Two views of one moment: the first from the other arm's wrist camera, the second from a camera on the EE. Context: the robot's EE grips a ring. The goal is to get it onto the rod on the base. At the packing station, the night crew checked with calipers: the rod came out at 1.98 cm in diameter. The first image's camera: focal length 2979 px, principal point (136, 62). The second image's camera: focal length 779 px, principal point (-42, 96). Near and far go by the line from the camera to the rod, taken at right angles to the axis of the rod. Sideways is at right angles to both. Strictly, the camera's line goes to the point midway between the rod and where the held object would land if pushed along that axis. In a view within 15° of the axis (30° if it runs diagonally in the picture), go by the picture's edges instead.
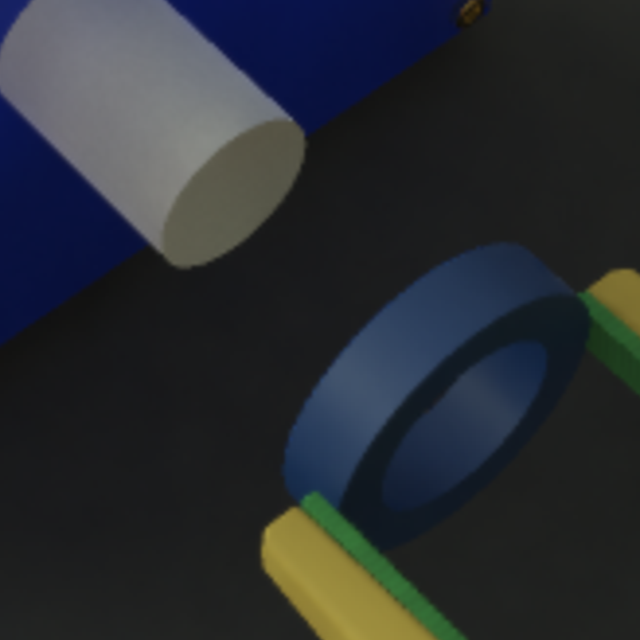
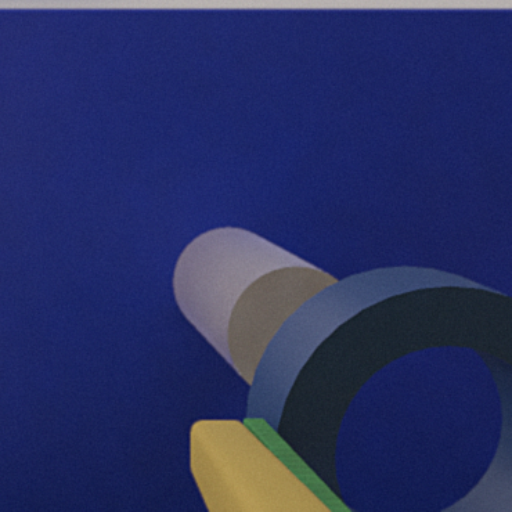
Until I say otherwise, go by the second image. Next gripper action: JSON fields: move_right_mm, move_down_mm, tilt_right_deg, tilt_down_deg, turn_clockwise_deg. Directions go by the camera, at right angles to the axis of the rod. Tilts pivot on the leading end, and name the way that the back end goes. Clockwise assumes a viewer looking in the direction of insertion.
{"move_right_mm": 0.6, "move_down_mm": -0.1, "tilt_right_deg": 0, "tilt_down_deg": 0, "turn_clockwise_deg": 0}
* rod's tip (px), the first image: (234, 193)
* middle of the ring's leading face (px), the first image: (410, 372)
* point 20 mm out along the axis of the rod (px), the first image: (361, 317)
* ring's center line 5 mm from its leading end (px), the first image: (444, 405)
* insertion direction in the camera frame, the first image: [-0.63, -0.60, 0.49]
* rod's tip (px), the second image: (295, 334)
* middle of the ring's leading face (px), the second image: (400, 420)
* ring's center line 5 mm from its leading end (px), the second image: (428, 442)
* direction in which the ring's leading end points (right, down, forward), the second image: [0.00, -0.03, 1.00]
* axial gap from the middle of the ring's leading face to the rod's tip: 28.0 mm
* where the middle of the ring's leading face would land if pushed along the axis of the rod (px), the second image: (291, 334)
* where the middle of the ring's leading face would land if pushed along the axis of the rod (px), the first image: (229, 197)
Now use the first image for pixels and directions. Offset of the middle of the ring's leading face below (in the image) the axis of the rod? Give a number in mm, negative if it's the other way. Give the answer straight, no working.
0.6
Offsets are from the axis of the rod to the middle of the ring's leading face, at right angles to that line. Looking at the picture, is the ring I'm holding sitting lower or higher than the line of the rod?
lower
